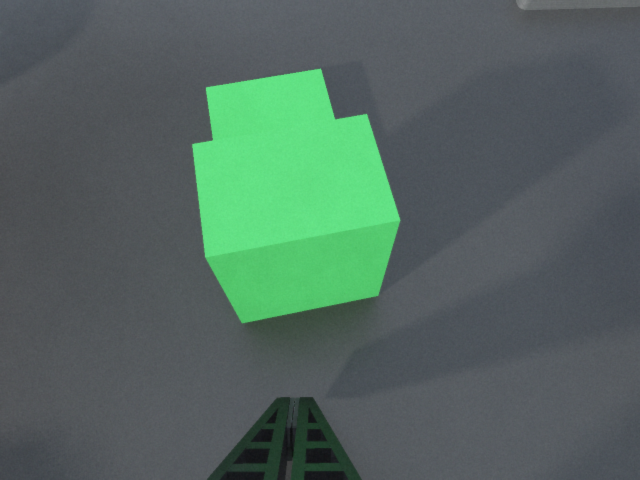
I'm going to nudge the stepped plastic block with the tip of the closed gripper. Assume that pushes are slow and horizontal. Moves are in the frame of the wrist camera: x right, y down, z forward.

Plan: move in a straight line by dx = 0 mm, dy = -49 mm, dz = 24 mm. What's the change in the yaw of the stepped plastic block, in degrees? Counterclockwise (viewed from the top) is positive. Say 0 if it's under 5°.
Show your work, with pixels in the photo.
The push goes from (295, 412) to (297, 261).
In the photo, it goes mostly up.
The center of mass is at (291, 205). Projected to the push's height, it's at (293, 222).
The push's line passes through the center of mass.
Pushing up, through the center of mass, slides it with almost no turn.
Answer: 0
